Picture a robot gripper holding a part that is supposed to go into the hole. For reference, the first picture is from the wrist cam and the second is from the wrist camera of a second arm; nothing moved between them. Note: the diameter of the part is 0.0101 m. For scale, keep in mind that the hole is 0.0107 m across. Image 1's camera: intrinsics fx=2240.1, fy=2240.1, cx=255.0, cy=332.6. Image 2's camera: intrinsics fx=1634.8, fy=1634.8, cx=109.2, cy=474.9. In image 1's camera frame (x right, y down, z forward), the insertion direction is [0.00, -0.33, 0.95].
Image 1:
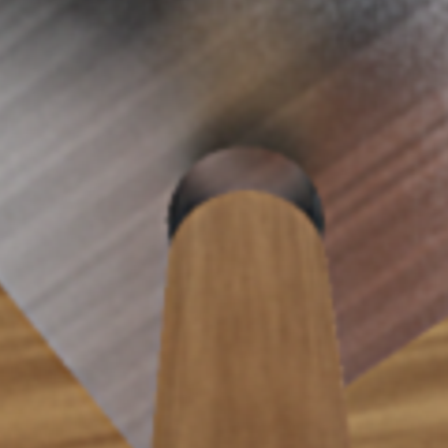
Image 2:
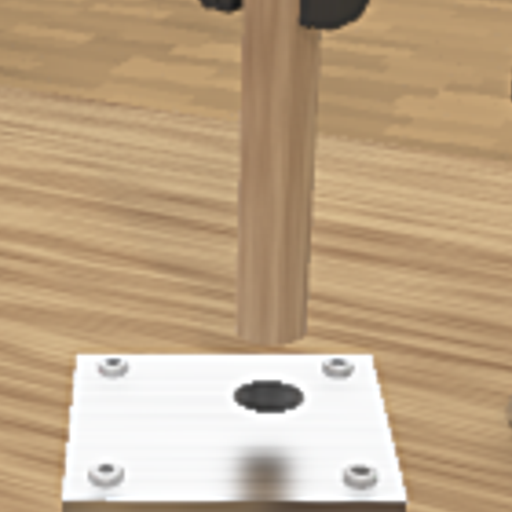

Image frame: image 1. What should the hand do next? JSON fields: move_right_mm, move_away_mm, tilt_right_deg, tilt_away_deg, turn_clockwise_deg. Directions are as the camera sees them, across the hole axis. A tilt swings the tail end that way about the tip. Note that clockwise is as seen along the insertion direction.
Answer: {"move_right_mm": -0.1, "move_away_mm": 0.1, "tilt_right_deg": 0, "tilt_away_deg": 0, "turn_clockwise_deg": 0}
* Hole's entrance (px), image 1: (245, 223)
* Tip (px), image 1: (246, 267)
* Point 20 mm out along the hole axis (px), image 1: (245, 317)
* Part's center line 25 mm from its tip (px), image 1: (250, 408)
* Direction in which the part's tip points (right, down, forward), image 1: [-0.01, -0.33, 0.95]
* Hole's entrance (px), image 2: (268, 396)
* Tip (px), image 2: (270, 330)
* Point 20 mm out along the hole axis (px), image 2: (274, 267)
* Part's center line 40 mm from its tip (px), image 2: (281, 47)
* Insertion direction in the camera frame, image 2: [0.01, 0.86, 0.50]
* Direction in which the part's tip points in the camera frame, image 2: [0.02, 0.87, 0.50]
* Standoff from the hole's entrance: 10.6 mm
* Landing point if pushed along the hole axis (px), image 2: (267, 396)
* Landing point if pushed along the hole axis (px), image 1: (246, 221)
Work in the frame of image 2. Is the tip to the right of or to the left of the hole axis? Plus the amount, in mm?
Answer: Left, 0.1 mm
